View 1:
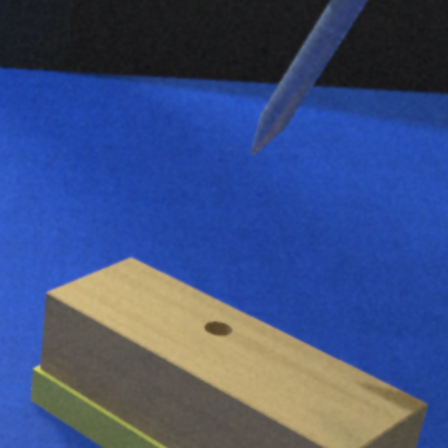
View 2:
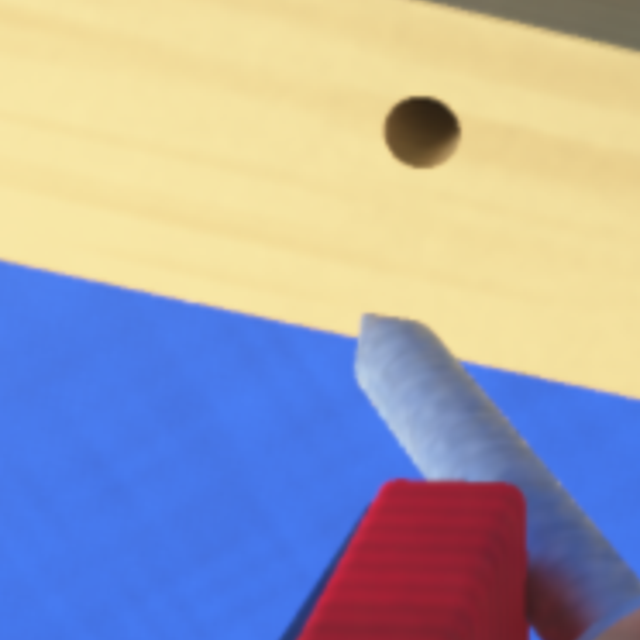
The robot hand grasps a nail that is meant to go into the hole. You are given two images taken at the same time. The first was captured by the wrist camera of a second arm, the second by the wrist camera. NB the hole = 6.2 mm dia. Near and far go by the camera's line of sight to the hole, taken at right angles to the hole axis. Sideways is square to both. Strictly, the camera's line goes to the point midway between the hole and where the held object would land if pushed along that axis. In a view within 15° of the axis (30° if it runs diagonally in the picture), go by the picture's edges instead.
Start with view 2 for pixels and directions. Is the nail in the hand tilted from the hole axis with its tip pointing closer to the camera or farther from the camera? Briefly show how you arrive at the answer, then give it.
Tip at (366, 318)
30 mm back along its center line: (501, 493)
If it were straight, that would be at (292, 520)
The difference has a component of 74.5 px closer to the camera
At about 17.04 px/mm, that's 74.5 / 17.04 = 4.4 mm
Its rear end leans asin(4.4 / 30) = 8° that way, so its tip points farther from the camera
Answer: Farther
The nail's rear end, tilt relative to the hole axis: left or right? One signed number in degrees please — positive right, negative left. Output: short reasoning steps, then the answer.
Tip at (366, 318)
30 mm back along its center line: (501, 493)
If it were straight, that would be at (292, 520)
The difference has a component of 186.6 px right
At about 18.68 px/mm, that's 186.6 / 18.68 = 10.0 mm
Its rear end leans asin(10.0 / 30) = 19° that way, so its tip points left
Answer: 19
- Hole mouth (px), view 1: (218, 328)
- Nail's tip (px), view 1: (252, 154)
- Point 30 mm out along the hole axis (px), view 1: (238, 206)
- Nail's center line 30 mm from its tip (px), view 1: (331, 28)
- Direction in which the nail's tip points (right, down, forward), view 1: [-0.33, 0.70, 0.64]
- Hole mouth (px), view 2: (422, 132)
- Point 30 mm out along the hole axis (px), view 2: (374, 256)
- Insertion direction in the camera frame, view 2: [-0.07, -0.28, 0.96]
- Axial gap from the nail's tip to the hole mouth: 41.9 mm
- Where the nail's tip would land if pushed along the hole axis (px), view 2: (435, 132)
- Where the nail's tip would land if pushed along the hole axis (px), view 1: (222, 330)
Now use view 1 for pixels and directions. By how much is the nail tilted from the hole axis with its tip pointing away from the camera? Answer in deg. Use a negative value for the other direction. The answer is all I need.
7
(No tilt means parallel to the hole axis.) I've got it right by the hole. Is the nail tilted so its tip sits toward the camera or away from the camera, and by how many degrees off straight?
Tip away from the camera, 7°
